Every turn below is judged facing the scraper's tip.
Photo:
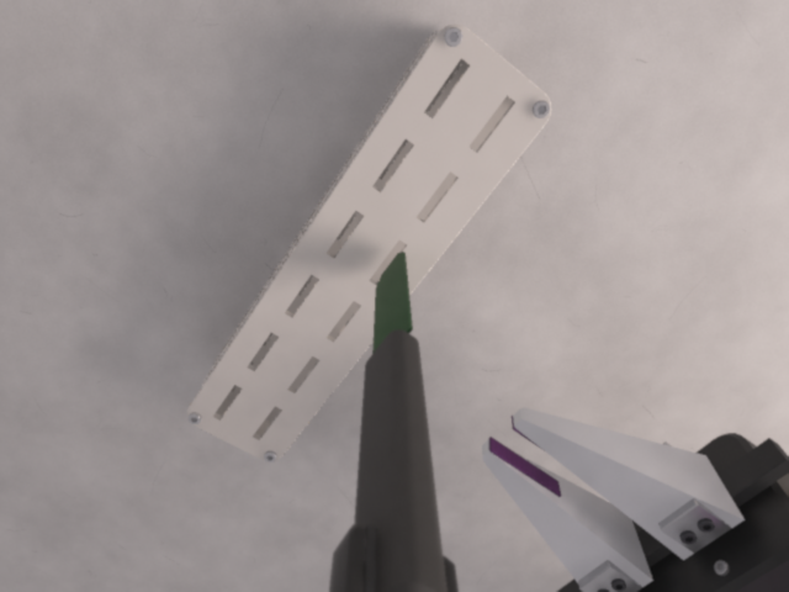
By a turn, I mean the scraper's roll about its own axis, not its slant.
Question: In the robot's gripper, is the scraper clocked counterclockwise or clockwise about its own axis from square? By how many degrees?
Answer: counterclockwise, 7°
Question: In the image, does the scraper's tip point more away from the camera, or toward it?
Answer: away
